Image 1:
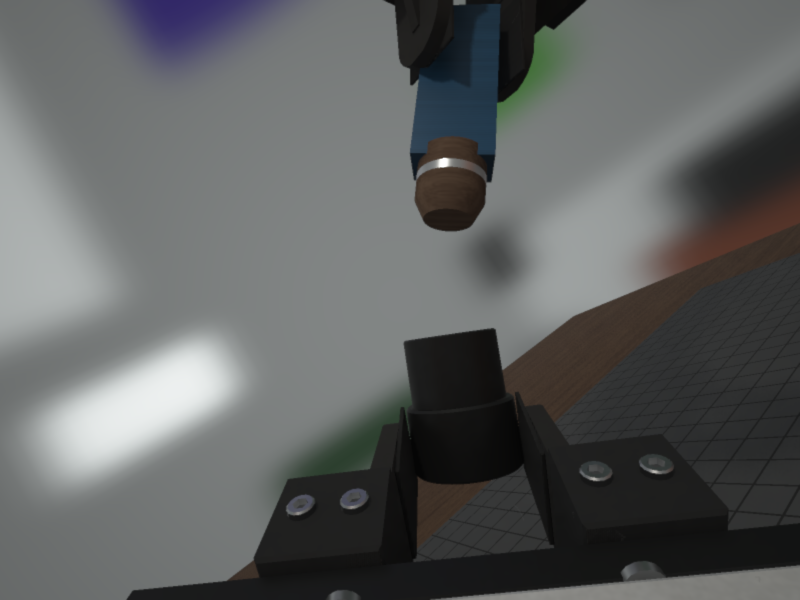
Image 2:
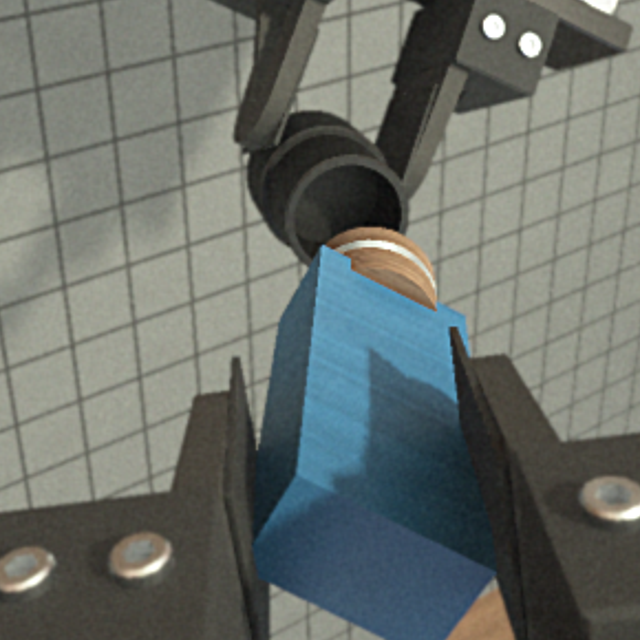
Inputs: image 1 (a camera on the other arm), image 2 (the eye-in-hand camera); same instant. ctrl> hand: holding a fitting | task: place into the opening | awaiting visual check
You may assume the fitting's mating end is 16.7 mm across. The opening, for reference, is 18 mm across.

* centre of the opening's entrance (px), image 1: (448, 334)
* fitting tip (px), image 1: (448, 220)
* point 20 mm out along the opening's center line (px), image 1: (435, 248)
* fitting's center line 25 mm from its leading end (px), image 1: (455, 129)
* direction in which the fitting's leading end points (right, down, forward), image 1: [-0.10, 0.96, -0.28]
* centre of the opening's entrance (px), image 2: (348, 218)
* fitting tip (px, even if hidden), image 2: (371, 268)
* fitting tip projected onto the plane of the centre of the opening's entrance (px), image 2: (326, 212)
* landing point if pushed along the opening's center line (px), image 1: (465, 332)

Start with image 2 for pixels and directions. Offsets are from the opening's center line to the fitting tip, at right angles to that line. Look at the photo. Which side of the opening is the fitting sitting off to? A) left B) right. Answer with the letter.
A

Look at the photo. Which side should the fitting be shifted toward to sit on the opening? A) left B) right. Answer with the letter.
B

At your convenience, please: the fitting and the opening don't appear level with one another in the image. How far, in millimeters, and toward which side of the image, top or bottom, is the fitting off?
Toward the top, 1.2 mm

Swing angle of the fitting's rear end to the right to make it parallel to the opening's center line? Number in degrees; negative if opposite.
16

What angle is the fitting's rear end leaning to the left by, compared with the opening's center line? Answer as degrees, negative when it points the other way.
16

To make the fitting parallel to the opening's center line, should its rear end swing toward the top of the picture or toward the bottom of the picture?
up

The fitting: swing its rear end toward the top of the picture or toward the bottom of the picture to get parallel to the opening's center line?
up
